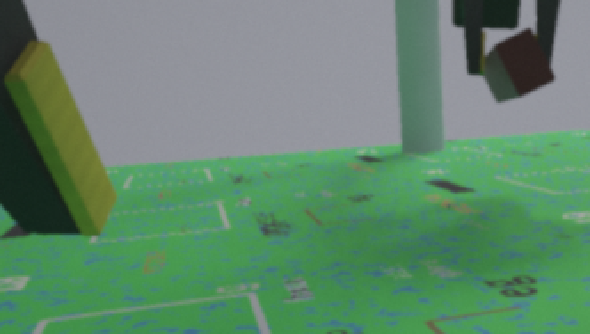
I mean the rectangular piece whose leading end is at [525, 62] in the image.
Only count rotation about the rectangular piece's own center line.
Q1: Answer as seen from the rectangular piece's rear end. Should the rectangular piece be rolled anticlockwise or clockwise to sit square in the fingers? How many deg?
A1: 30.0° anticlockwise
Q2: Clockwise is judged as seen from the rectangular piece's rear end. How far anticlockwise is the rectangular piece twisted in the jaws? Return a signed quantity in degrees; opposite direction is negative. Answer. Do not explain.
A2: -30.0
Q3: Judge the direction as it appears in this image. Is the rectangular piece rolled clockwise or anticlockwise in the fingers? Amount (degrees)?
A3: 30.0° anticlockwise
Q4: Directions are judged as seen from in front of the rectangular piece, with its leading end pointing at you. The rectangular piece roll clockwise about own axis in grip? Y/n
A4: No
